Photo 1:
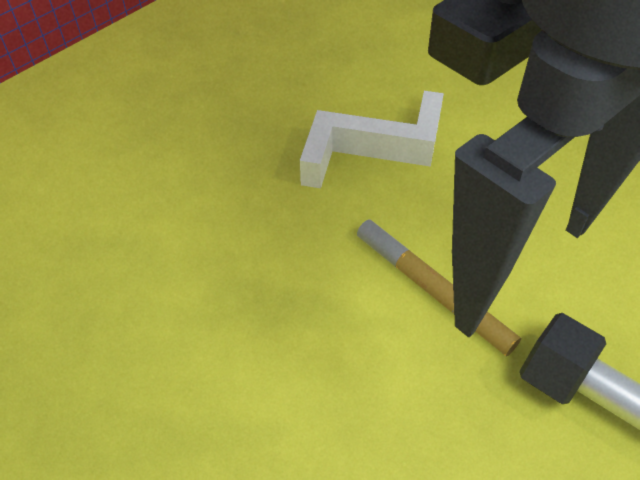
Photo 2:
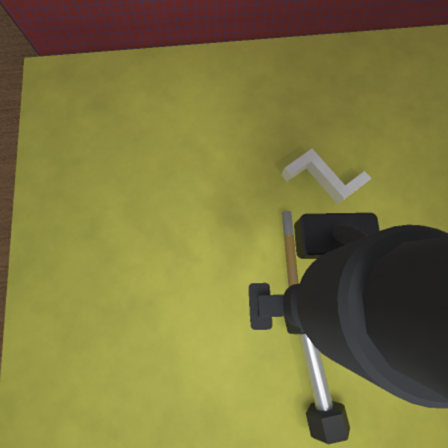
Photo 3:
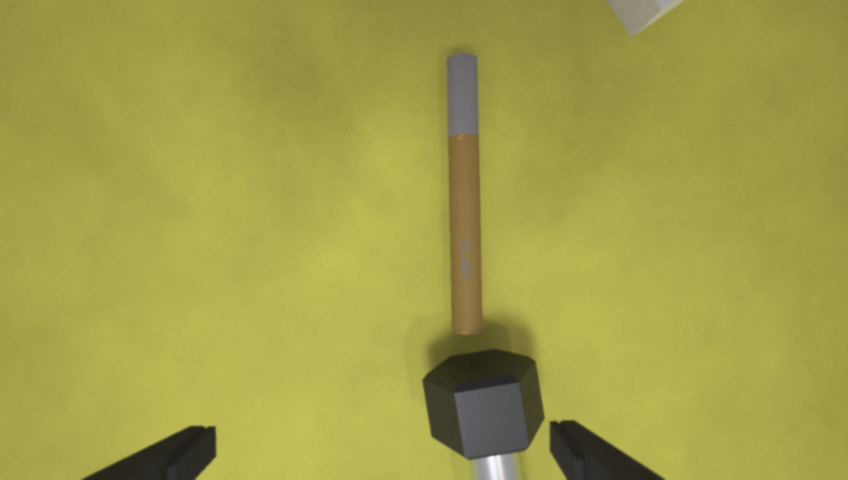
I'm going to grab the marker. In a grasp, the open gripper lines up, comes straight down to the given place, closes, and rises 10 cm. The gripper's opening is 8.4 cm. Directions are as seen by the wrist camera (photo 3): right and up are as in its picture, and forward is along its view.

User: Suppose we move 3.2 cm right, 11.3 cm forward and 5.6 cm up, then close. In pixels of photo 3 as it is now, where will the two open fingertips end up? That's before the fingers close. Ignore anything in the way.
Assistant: (385, 229) and (548, 227)

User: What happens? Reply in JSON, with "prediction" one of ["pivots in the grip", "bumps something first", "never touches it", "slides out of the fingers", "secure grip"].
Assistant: {"prediction": "secure grip"}
